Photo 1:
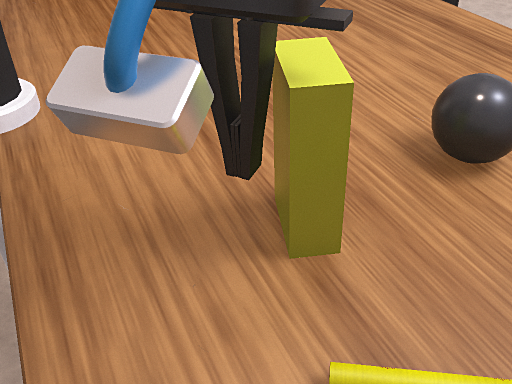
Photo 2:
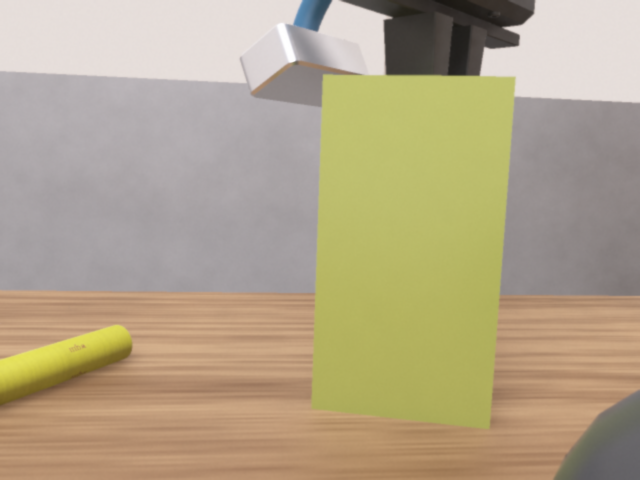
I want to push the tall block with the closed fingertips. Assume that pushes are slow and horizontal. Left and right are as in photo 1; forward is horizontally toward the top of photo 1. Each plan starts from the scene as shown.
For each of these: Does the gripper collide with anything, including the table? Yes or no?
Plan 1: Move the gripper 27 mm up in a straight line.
No
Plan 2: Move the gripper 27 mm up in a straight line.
No
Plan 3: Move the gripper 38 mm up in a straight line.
No
